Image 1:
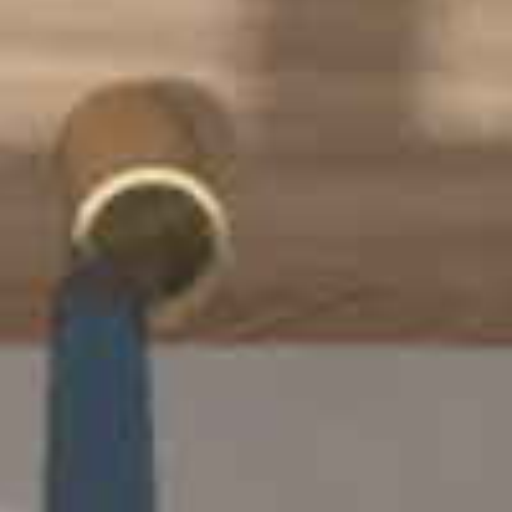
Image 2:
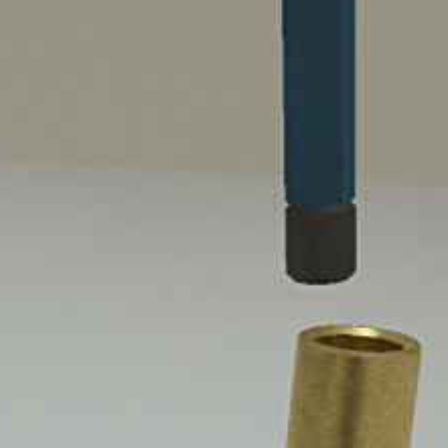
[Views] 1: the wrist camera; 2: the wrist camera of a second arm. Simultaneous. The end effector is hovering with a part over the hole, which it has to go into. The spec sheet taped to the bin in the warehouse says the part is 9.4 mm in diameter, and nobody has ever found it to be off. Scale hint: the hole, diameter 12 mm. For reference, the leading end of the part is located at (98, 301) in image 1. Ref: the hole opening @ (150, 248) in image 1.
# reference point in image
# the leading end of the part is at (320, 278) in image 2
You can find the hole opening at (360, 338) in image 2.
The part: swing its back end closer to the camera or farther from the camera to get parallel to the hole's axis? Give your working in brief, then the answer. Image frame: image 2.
If it were straight, the part would be seen about 79° from end-on
It's seen about 77° from end-on
Its back end leans 79 - 77 = 2° closer to the camera, so its leading end points farther from the camera
=> Farther

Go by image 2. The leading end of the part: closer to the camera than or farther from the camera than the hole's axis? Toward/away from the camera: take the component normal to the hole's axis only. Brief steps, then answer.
Image 2: leading end at (320, 278), hole at (360, 338)
Image 1: leading end at (98, 301), hole at (150, 248)
Let g be the gap along the axis, d the offset away from image 2's camera, and s the offset to the right in image 2
s ≈ -6.1 mm
In image 2 it looks 7.5 mm out along the axis: 0.97 g + 0.23 d = 7.5
In image 1 it looks 3.6 mm out along the axis: 0.3 g - 0.8 d - 0.52 s = 3.6
Solving: g = 7.2 mm, d = 2.2 mm
=> Farther

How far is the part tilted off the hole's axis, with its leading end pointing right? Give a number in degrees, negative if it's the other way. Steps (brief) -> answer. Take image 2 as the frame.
Leading end at (320, 278)
30 mm back along its center line: (319, 49)
If it were straight, that would be at (345, 48)
The difference has a component of 25.9 px left
At about 7.85 px/mm, that's 25.9 / 7.85 = 3.3 mm
Its back end leans asin(3.3 / 30) = 6° that way, so its leading end points right
=> 6

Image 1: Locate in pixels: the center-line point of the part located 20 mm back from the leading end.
(99, 393)

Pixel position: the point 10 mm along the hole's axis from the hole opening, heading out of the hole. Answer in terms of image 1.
(158, 279)

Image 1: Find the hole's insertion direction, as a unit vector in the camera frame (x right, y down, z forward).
[-0.05, -0.51, 0.86]

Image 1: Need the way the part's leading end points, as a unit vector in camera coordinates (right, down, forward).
[0.01, -0.60, 0.80]

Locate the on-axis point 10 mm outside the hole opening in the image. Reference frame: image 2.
(368, 265)

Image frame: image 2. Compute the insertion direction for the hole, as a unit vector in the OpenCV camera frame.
[-0.04, 0.94, 0.33]

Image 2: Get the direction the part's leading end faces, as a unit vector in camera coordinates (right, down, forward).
[0.07, 0.94, 0.34]

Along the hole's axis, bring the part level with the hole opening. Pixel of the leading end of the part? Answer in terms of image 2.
(315, 331)

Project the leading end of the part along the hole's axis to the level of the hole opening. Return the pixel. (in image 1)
(94, 279)
